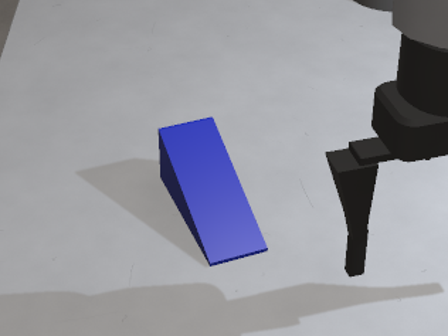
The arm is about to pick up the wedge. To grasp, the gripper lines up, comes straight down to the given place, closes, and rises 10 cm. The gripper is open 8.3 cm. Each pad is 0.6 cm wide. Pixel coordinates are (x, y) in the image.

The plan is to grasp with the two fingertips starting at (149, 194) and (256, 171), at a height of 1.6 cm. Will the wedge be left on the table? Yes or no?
No
